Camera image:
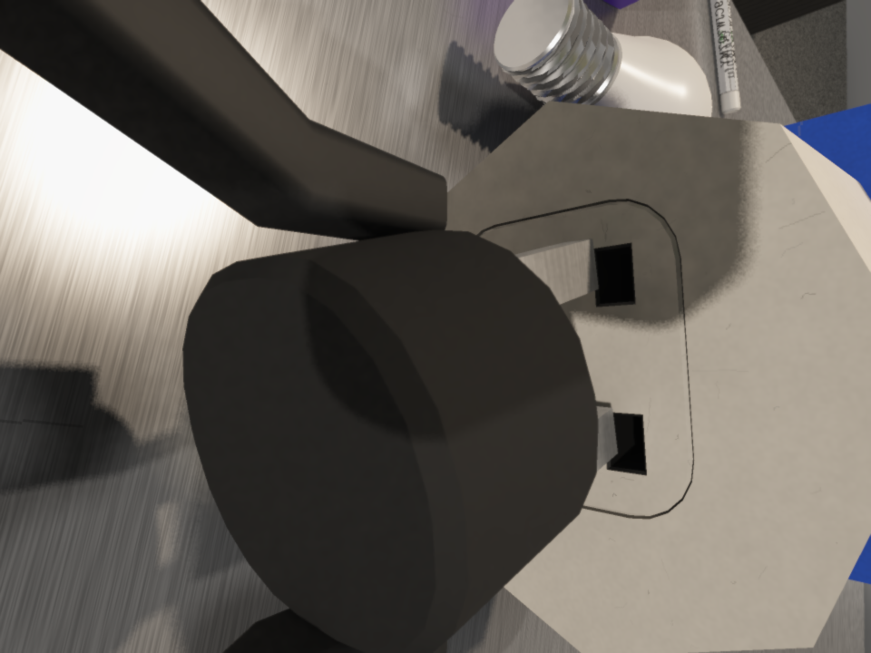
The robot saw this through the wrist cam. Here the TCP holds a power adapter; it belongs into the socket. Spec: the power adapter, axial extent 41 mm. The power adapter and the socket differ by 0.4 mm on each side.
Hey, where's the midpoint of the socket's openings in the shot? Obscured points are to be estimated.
(556, 359)

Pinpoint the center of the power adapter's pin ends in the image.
(531, 346)

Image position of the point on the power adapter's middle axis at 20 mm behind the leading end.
(438, 390)

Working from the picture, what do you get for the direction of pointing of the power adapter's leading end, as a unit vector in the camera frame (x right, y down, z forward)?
[0.67, -0.23, 0.70]

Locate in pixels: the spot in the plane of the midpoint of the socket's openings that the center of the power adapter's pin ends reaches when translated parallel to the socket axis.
(543, 345)

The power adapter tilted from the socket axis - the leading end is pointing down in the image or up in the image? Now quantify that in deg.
10 degrees up

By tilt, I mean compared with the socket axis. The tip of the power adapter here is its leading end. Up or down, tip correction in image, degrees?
Down 10°

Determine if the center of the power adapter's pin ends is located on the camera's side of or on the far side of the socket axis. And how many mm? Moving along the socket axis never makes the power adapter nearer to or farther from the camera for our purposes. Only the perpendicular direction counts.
1.9 mm to the far side

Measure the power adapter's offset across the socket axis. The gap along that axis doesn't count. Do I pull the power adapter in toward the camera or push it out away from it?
Pull it in toward the camera, 1.9 mm.

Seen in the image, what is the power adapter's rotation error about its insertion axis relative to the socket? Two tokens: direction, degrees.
clockwise 2

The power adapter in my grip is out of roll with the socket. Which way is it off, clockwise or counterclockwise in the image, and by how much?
Clockwise, by 2°.
